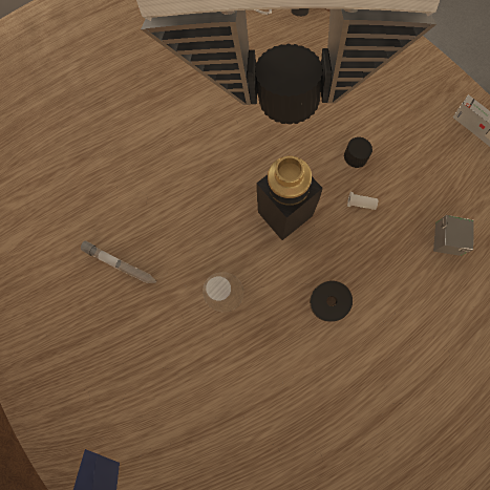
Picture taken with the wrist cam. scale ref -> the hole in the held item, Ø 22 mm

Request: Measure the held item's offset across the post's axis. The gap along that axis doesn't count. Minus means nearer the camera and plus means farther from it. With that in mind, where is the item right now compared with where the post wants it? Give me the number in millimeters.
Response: -5.6 mm
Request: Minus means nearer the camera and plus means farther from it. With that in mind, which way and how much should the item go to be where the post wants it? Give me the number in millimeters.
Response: +5.6 mm
